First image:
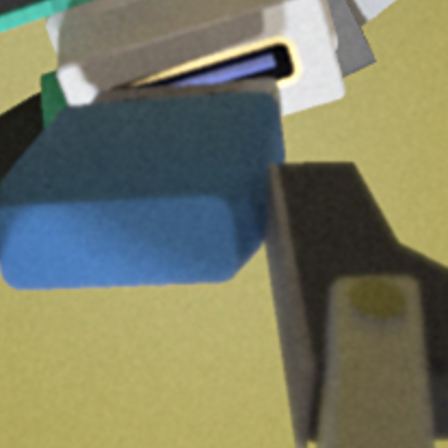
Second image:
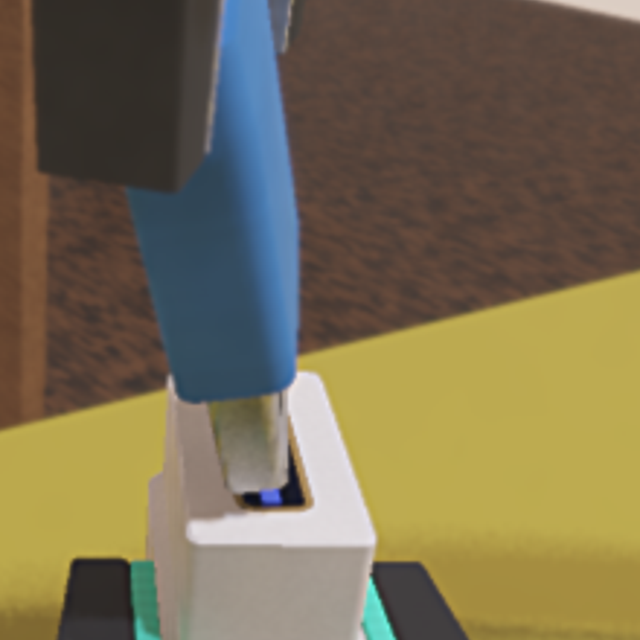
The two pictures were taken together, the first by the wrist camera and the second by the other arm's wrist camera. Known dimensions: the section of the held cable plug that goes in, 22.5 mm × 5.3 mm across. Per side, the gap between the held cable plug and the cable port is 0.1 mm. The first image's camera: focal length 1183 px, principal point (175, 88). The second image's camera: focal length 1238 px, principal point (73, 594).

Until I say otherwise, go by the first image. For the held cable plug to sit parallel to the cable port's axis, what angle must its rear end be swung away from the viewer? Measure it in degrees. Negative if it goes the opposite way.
13
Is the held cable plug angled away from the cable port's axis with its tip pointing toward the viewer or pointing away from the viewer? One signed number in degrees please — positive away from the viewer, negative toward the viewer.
13
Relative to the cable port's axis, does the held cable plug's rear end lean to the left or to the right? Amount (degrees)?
13 degrees left
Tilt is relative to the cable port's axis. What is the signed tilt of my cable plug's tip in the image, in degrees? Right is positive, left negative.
13°
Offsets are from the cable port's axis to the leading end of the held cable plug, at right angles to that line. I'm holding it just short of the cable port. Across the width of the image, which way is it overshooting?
To the left.
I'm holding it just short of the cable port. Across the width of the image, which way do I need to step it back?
To the right.
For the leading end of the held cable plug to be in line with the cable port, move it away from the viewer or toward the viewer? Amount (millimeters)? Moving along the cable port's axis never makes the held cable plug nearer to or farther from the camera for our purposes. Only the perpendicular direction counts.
0.6 mm away
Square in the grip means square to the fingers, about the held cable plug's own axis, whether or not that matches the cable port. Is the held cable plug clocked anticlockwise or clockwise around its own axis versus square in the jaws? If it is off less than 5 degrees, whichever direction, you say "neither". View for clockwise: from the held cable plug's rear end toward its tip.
anticlockwise
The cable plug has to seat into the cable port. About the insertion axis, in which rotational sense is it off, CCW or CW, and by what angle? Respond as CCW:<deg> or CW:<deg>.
CW:8
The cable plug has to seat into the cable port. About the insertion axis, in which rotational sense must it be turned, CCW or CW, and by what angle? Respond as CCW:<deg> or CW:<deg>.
CCW:8
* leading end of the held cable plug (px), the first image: (187, 104)
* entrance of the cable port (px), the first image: (203, 84)
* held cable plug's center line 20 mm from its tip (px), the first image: (153, 169)
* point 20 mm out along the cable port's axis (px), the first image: (221, 175)
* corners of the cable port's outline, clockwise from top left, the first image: (108, 92), (287, 38), (298, 76), (122, 128)
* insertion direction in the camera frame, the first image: [-0.08, -0.50, 0.86]
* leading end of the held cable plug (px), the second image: (259, 407)
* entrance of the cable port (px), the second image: (261, 445)
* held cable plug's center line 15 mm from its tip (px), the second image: (232, 265)
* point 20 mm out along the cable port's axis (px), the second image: (283, 236)
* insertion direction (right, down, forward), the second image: [-0.01, 0.82, 0.57]
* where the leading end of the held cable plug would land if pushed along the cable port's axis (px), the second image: (254, 457)
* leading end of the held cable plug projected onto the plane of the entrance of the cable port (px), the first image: (184, 83)
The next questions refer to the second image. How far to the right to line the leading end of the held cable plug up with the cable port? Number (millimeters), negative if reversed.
0.5
